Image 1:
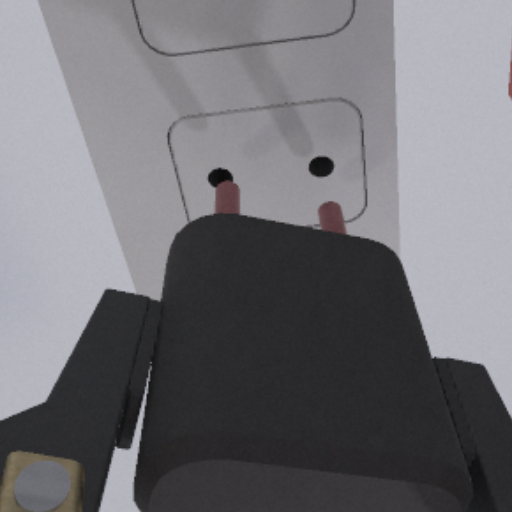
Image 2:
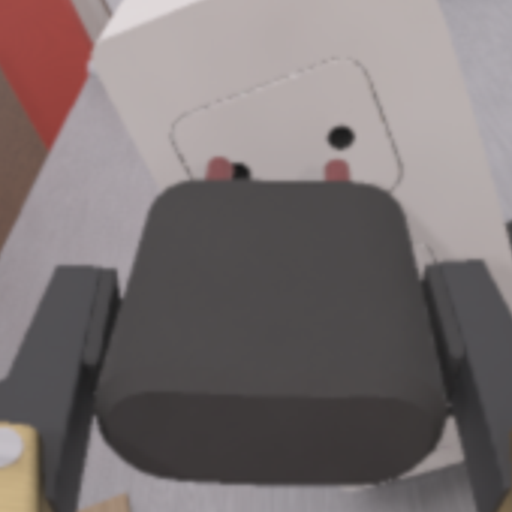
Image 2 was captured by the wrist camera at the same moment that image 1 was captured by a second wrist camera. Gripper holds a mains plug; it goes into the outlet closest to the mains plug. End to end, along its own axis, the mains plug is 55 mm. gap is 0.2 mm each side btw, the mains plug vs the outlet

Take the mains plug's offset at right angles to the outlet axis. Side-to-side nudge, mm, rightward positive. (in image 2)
1.8 mm
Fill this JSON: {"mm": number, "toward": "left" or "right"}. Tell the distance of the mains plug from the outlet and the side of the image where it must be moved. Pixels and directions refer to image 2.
{"mm": 1.8, "toward": "right"}
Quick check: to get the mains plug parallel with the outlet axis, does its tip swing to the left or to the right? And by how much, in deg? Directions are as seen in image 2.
Left, 1°
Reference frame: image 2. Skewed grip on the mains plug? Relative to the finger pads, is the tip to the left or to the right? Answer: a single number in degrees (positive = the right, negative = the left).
+3
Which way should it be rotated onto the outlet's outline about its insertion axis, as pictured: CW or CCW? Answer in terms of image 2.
CCW
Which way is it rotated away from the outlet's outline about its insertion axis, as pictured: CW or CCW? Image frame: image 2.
CW
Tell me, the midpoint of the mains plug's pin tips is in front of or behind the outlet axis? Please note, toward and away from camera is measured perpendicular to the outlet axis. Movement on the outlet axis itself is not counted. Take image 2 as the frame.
In front
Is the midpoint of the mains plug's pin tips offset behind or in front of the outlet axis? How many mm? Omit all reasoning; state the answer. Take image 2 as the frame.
In front, 1.4 mm
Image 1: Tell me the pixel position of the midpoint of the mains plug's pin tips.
(279, 199)
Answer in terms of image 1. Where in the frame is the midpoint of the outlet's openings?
(270, 172)
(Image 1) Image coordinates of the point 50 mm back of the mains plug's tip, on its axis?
(303, 470)
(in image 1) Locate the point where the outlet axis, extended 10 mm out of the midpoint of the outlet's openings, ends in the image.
(271, 205)
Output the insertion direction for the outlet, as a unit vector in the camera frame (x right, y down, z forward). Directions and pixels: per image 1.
[-0.01, -0.53, 0.85]
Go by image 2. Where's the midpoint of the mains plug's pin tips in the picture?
(278, 167)
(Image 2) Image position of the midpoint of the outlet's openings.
(288, 156)
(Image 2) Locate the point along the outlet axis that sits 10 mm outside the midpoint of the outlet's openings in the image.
(290, 187)
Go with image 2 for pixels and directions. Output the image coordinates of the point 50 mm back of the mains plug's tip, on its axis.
(270, 409)
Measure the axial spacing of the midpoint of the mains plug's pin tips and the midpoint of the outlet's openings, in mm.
6.0 mm
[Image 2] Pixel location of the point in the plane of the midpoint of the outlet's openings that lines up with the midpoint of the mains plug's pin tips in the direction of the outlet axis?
(277, 149)
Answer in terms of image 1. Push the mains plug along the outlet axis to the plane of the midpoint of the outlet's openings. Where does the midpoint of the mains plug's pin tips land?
(278, 180)
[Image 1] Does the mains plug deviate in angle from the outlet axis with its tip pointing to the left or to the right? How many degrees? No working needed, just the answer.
Left, 1°
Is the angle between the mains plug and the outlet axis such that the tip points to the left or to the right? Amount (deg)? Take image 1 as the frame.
Left, 1°
